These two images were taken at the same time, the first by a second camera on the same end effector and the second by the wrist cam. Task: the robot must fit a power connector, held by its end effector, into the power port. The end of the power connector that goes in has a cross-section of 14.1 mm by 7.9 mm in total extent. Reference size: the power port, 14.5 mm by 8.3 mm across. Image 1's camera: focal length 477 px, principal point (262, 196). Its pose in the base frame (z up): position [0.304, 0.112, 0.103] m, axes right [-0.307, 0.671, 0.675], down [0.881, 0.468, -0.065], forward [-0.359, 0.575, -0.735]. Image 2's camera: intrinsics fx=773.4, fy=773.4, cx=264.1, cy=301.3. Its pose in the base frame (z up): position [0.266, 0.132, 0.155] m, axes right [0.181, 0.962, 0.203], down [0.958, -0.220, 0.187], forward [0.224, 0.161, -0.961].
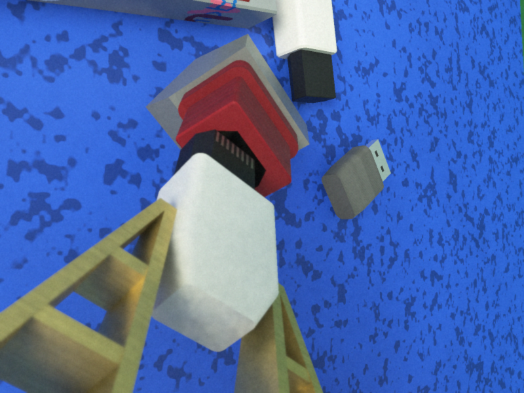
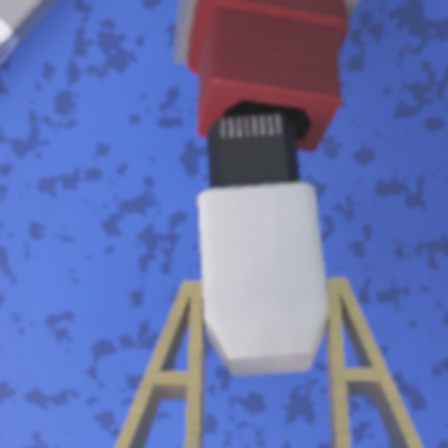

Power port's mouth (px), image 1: (234, 161)
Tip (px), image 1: (222, 157)
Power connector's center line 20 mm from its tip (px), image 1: (214, 222)
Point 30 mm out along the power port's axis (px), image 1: (220, 258)
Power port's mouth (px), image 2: (267, 120)
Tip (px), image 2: (250, 129)
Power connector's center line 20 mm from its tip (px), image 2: (259, 239)
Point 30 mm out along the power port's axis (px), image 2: (271, 288)
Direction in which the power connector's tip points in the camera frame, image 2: [-0.08, -0.91, 0.40]
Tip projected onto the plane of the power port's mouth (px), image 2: (250, 121)
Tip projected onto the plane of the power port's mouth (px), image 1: (222, 153)
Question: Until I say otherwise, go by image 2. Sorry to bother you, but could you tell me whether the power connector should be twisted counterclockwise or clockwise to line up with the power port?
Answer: Clockwise
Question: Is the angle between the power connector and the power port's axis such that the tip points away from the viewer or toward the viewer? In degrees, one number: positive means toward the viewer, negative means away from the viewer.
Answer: 1.1
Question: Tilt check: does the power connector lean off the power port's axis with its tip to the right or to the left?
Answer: Left
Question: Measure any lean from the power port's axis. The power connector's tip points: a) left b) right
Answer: a
